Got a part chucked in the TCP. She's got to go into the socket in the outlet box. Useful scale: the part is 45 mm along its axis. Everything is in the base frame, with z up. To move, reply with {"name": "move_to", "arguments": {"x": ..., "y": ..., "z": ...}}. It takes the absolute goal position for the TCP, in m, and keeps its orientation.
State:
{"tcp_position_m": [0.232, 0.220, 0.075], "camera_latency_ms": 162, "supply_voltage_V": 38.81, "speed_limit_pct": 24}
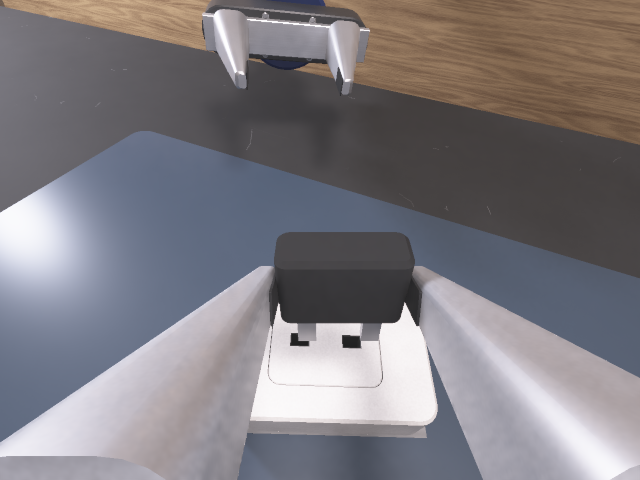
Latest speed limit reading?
24%
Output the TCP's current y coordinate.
0.220 m
